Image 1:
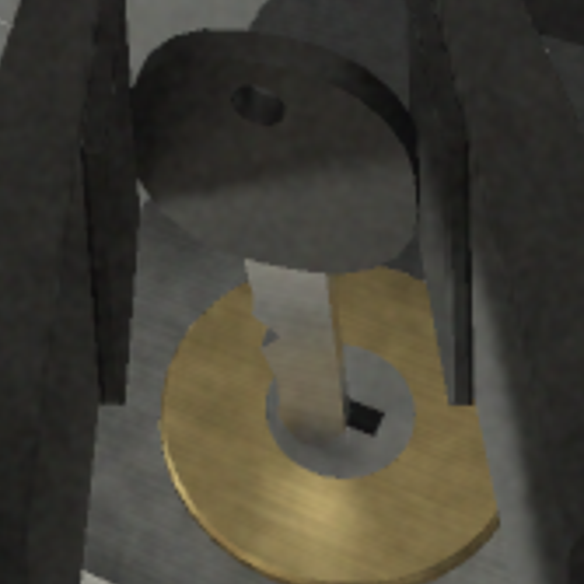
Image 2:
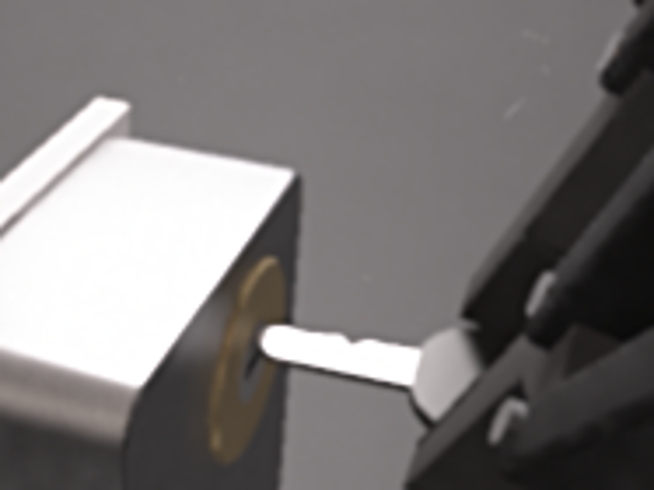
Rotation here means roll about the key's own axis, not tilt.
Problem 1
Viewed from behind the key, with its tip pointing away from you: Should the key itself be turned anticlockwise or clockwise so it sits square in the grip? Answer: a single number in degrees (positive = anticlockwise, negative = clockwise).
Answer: 16.9
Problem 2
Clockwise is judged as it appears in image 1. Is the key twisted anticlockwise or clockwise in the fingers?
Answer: clockwise
